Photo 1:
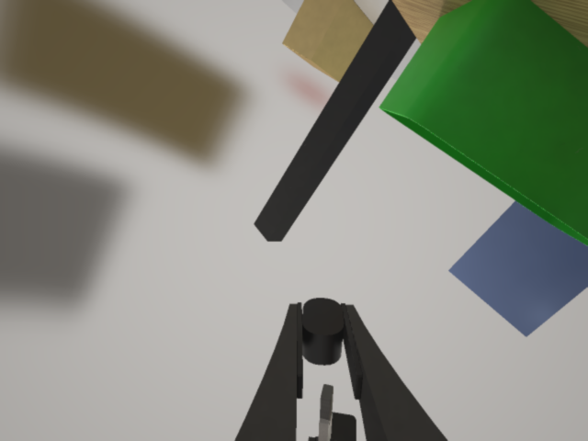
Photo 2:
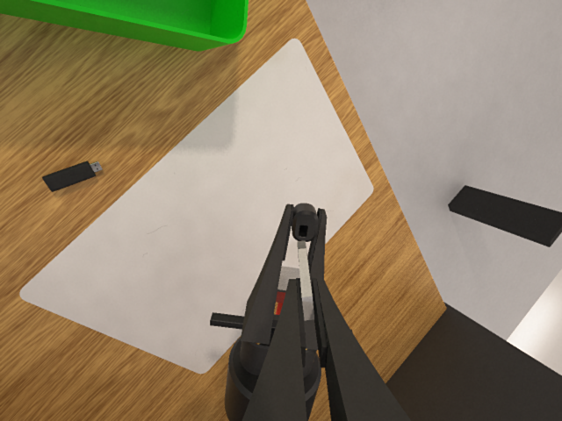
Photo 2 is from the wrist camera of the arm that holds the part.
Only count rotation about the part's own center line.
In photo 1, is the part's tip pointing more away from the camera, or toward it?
Toward

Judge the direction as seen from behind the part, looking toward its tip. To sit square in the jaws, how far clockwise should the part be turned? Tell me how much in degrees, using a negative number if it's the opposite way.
7

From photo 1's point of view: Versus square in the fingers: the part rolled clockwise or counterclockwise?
Clockwise
